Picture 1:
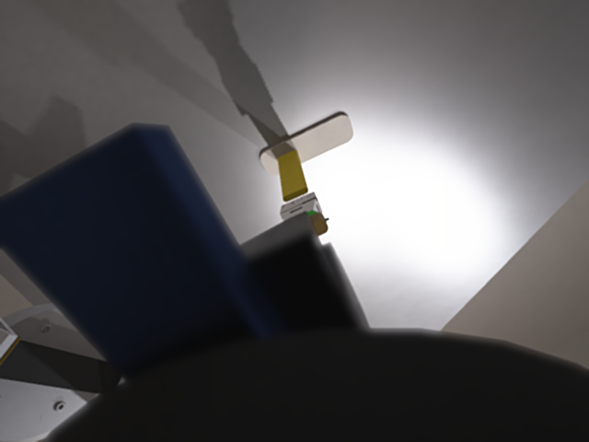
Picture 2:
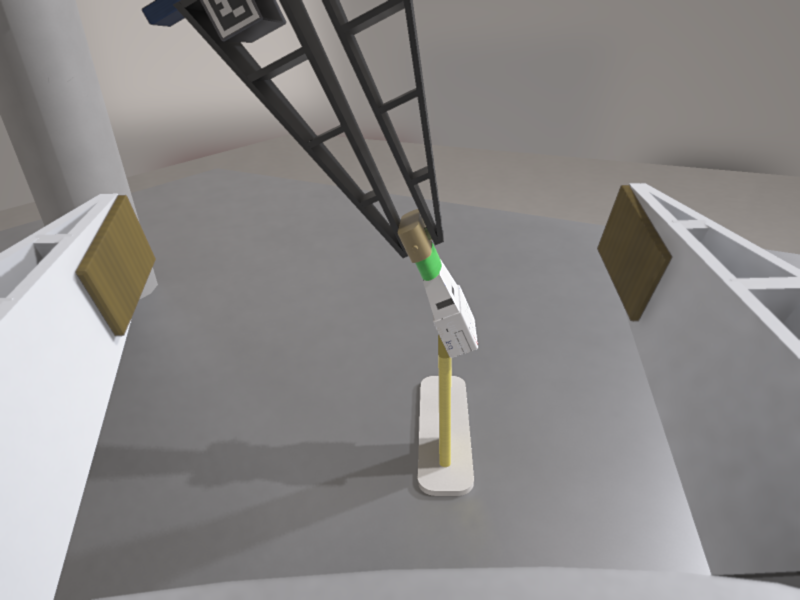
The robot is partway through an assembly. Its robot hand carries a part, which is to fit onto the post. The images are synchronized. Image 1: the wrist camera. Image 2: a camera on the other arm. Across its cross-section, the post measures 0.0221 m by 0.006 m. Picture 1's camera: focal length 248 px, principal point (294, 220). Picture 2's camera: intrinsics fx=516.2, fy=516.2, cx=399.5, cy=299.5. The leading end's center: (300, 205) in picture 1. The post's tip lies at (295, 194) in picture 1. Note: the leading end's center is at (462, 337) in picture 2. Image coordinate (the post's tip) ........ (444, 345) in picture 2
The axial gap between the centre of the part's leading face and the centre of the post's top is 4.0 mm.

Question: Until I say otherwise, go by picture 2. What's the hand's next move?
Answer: Tilt the part's rear end 22° right and 2° closer to the camera, pivoting on its leading end. Move the part 8.6 mm left. Then push it straight on.
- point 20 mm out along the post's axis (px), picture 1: (299, 210)
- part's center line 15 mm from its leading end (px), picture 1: (301, 211)
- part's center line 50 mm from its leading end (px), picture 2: (419, 244)
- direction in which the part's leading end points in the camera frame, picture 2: [0.41, 0.83, 0.37]
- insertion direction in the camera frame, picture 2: [0.04, 0.88, 0.47]
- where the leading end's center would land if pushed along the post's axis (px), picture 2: (462, 344)
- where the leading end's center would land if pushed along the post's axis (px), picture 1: (300, 202)
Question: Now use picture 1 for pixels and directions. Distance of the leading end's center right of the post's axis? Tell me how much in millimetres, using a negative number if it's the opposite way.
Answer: 2.1
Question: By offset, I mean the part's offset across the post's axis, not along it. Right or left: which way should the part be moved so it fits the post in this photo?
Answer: left
